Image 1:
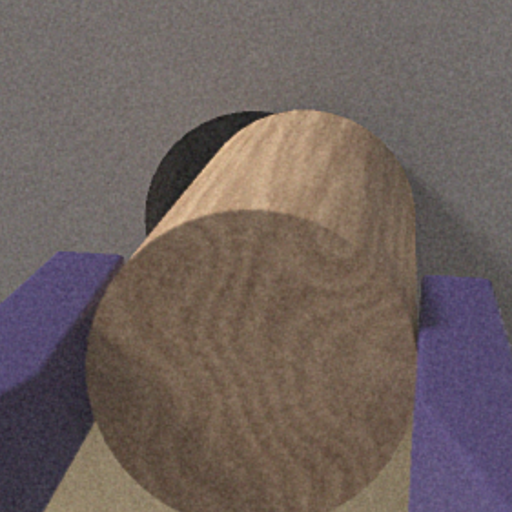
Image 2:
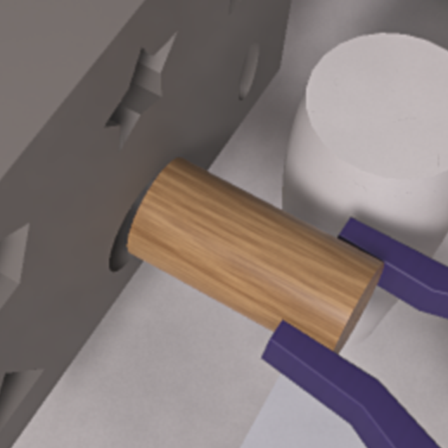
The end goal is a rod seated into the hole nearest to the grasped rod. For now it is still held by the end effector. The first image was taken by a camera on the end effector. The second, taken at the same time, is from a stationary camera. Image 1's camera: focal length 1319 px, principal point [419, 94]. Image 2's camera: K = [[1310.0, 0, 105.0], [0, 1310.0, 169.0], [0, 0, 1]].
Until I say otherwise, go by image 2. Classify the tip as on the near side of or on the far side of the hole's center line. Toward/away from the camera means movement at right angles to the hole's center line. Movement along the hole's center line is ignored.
Far side
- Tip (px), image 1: [305, 218]
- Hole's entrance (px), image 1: [254, 219]
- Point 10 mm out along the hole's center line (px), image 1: [244, 239]
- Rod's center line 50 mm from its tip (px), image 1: [258, 353]
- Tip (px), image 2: [156, 205]
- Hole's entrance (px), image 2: [138, 223]
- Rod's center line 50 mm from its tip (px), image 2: [339, 304]
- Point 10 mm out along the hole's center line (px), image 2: [173, 242]
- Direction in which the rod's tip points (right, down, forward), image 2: [-0.84, -0.45, 0.30]
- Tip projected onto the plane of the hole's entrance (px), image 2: [152, 203]
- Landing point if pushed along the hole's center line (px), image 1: [306, 216]
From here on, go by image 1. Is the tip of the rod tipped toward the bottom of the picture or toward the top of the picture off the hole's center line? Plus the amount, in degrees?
0 deg
